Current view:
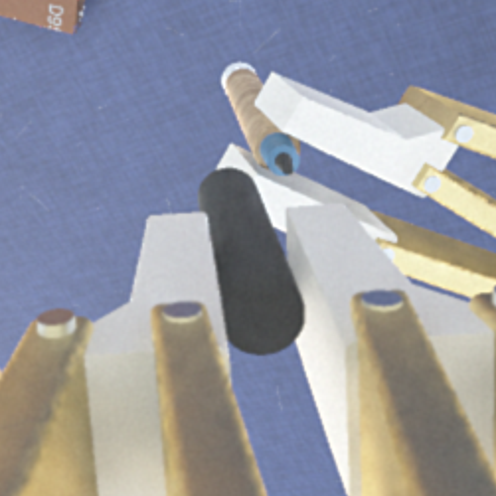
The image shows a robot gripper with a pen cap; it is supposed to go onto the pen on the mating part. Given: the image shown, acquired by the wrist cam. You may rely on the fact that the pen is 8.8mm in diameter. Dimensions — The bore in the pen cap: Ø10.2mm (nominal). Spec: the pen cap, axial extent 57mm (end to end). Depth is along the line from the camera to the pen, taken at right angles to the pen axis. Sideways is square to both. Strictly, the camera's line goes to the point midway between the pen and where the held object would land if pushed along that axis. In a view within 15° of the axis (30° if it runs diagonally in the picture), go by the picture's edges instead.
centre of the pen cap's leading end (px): (228, 196)
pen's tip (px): (288, 169)
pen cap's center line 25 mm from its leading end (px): (239, 238)
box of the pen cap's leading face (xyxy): [197, 166, 258, 224]
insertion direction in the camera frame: [0.04, -0.21, 0.98]
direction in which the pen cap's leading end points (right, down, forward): [0.03, -0.21, 0.98]
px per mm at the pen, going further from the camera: 4.0
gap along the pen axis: 20 mm
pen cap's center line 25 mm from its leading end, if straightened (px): (239, 238)
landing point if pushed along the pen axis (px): (221, 170)

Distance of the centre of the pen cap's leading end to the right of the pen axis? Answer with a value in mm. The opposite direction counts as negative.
-15

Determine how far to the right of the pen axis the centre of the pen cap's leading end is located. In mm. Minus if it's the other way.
-15

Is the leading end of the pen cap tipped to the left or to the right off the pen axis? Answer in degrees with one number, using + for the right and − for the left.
0

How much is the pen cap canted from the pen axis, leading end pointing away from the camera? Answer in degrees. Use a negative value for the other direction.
0
